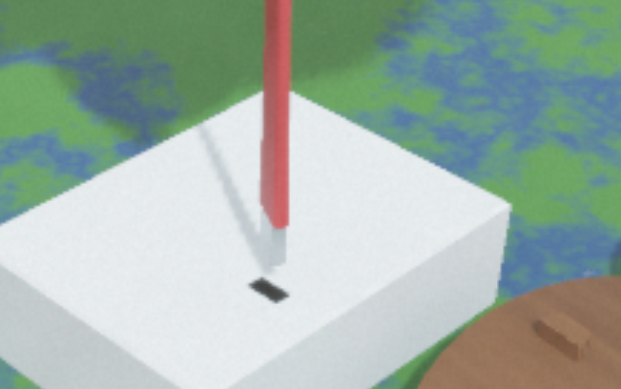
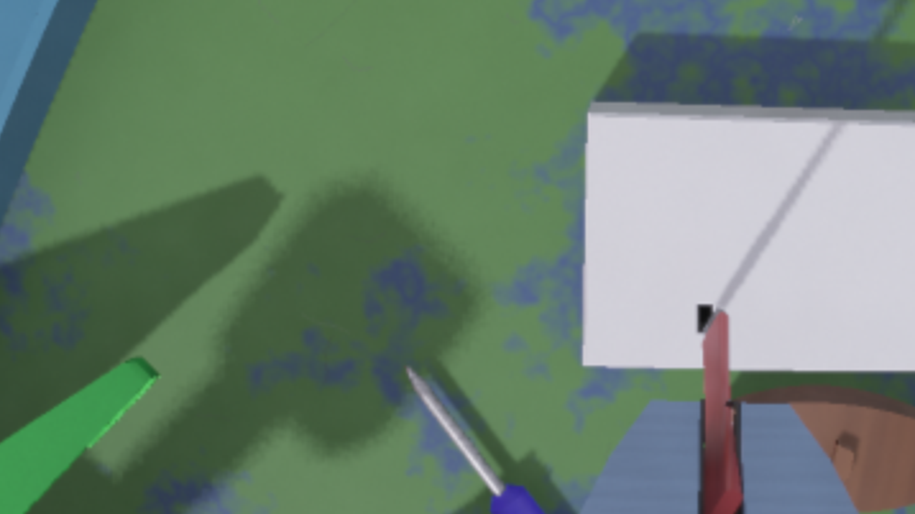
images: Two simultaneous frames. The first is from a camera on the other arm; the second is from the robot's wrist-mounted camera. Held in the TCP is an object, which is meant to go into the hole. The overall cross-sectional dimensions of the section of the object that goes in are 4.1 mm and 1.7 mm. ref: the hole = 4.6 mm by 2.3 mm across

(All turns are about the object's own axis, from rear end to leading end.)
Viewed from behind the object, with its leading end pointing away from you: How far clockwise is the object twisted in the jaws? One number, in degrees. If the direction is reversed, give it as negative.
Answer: 28

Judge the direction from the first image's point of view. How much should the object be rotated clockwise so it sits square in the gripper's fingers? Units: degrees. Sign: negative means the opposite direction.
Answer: -28

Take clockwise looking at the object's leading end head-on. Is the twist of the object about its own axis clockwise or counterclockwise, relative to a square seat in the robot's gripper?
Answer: counterclockwise

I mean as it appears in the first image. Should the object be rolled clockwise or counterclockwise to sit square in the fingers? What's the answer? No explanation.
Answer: counterclockwise
